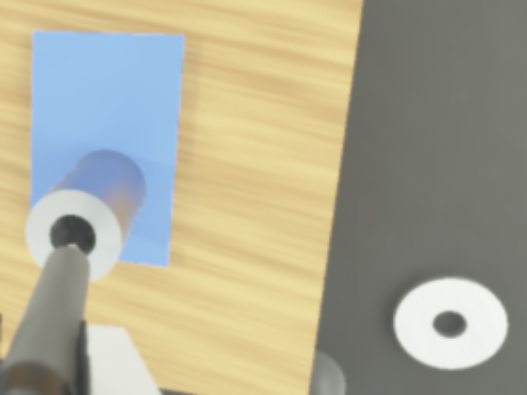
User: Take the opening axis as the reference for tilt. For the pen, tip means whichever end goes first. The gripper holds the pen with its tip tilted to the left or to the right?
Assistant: The tip is tilted to the left.
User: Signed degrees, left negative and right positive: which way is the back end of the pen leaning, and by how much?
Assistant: +10°
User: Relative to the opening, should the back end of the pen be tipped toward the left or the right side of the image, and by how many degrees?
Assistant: Toward the left side, 10 degrees
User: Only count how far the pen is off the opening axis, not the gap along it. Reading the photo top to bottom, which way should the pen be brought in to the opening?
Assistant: Toward the top
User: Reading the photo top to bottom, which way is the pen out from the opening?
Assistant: Toward the bottom
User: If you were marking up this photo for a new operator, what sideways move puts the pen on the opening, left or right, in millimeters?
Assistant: Left, 1 mm
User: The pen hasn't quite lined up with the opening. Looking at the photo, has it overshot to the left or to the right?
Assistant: It has overshot to the right.
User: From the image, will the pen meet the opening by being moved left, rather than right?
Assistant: Yes
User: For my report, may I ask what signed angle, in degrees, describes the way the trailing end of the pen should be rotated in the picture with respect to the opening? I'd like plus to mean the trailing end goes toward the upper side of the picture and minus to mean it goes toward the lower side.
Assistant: -8°
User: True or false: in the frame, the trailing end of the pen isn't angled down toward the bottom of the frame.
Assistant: True
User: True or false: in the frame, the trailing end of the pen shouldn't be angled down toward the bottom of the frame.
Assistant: False
